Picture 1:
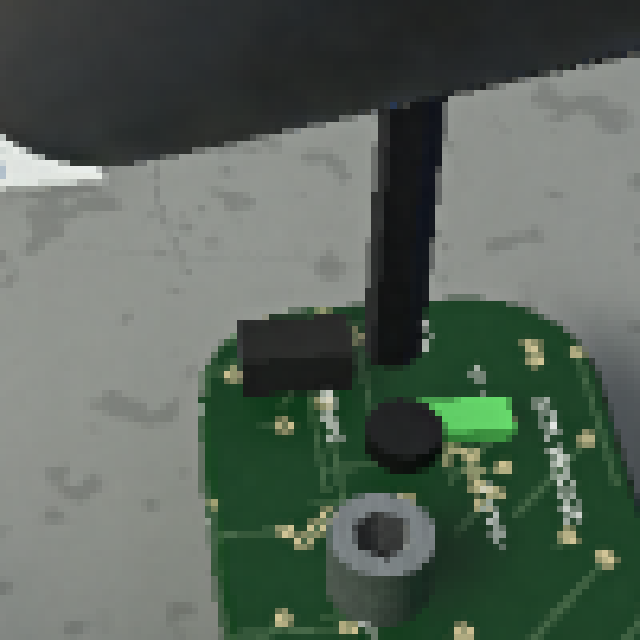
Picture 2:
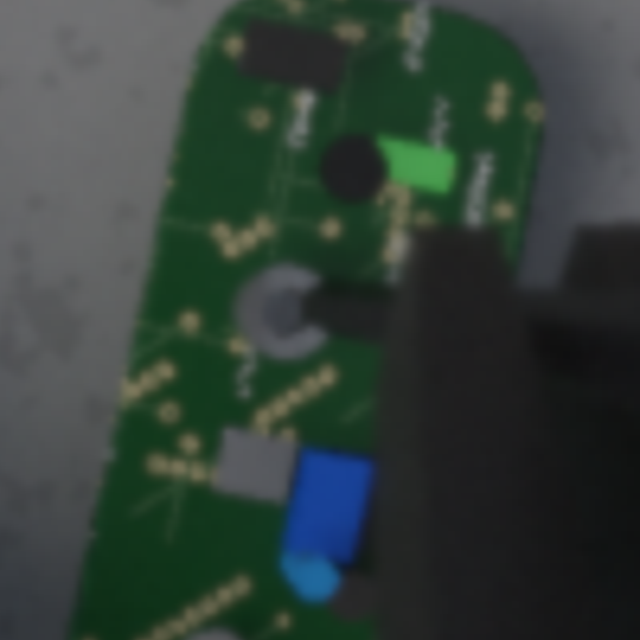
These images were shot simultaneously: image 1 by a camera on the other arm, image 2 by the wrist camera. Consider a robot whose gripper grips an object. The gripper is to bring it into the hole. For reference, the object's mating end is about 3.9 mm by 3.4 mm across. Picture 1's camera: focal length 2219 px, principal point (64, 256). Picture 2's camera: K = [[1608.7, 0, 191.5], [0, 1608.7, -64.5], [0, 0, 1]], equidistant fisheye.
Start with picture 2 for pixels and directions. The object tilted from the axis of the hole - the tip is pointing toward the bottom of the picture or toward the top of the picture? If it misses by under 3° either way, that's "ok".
ok

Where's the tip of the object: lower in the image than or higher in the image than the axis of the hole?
Higher

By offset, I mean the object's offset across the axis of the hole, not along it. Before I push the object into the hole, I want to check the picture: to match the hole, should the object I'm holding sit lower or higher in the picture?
lower

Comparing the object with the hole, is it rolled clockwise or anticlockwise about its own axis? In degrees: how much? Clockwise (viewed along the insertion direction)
Hard to tell from this view: probably between 7° clockwise and 24° anticlockwise. A closer look or another angle would help.
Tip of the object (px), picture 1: (392, 350)
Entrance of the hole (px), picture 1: (382, 534)
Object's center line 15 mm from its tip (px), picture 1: (406, 180)
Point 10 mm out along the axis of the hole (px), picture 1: (390, 440)
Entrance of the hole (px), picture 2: (287, 312)
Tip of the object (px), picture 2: (324, 306)
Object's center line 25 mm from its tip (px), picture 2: (399, 317)
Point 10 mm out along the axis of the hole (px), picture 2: (306, 316)
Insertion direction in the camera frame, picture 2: [-0.09, 0.20, 0.98]
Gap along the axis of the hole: 17.7 mm
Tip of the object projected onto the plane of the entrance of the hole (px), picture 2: (288, 300)
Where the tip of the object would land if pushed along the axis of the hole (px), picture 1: (378, 523)

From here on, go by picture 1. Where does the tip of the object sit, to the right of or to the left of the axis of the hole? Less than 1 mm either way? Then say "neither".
neither
